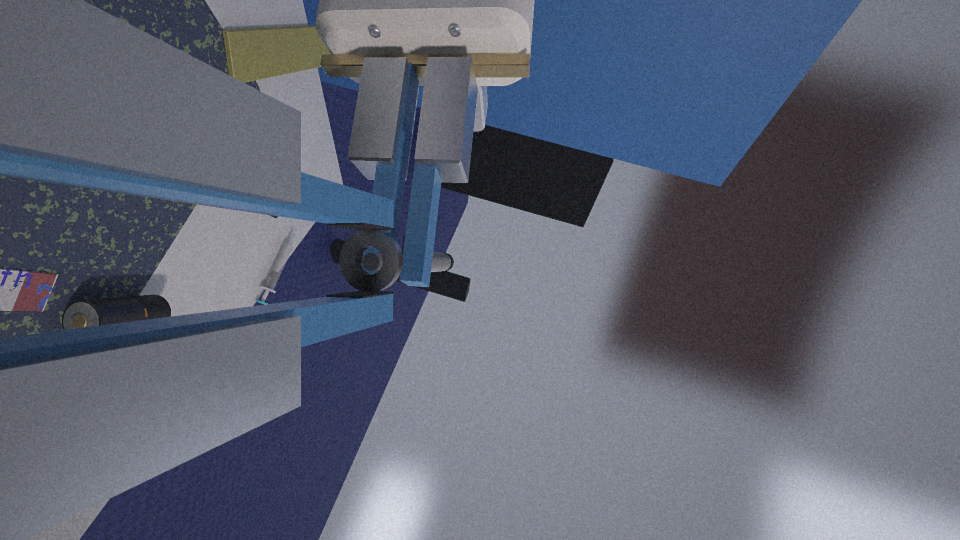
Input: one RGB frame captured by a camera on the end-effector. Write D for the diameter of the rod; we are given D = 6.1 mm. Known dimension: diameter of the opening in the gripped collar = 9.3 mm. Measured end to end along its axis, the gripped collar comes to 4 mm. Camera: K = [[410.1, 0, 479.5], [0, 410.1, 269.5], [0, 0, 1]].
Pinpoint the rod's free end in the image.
x=370, y=261

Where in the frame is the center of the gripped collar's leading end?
x=374, y=260

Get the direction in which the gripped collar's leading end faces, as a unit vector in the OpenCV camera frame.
[0.17, -0.02, 0.99]

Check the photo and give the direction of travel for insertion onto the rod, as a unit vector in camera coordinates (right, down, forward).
[0.13, -0.02, 0.99]

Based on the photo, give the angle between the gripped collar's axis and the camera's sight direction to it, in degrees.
24 degrees

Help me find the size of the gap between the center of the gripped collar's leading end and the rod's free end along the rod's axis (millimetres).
2.7 mm

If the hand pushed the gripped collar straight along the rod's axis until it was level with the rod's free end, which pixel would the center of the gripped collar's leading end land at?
x=377, y=260

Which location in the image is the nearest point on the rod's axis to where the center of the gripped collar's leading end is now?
x=367, y=261

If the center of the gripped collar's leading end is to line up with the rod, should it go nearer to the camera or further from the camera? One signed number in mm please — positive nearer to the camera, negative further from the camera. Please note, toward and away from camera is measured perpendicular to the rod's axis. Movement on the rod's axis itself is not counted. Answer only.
-2.4

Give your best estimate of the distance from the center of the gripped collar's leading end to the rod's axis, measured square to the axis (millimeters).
2.4 mm
